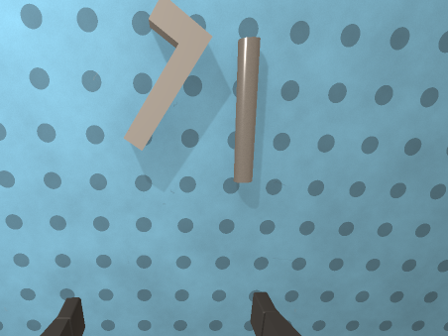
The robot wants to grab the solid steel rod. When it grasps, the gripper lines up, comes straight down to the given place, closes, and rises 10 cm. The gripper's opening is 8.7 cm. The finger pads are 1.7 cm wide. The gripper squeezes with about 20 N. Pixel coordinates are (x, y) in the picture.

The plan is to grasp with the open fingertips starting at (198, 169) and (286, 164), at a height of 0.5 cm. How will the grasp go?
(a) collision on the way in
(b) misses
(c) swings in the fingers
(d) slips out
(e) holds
e
